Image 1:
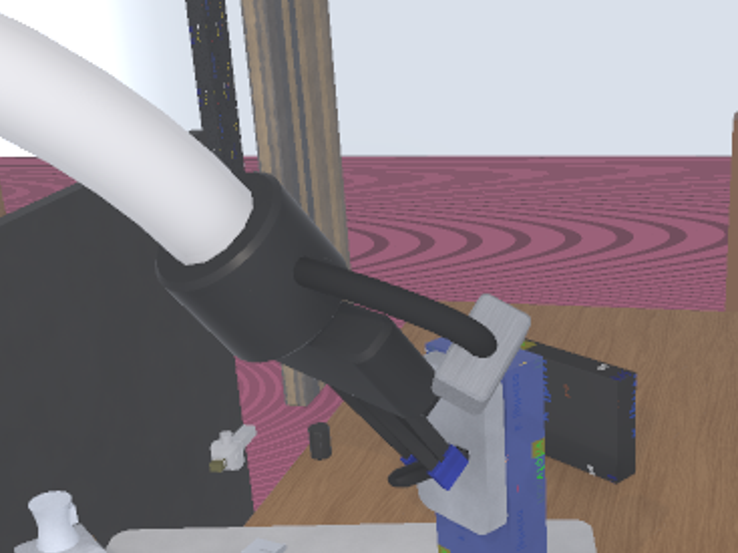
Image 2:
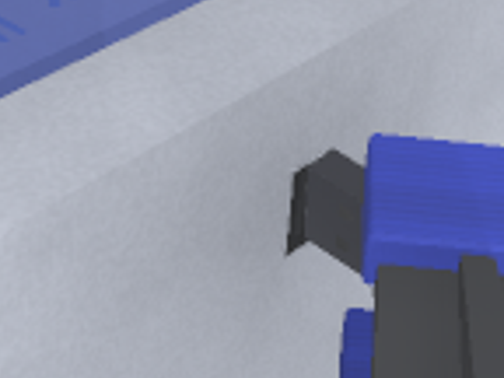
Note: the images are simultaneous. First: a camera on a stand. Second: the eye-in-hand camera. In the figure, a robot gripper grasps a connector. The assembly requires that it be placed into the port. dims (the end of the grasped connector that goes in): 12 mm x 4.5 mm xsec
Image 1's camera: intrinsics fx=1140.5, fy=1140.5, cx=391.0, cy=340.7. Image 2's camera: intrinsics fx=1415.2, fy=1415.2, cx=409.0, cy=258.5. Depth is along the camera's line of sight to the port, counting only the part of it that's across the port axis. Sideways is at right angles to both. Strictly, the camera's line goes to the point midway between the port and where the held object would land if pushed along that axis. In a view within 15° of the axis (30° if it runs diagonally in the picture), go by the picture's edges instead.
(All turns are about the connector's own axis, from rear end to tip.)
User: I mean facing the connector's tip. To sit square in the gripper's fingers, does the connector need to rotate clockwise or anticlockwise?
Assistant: anticlockwise
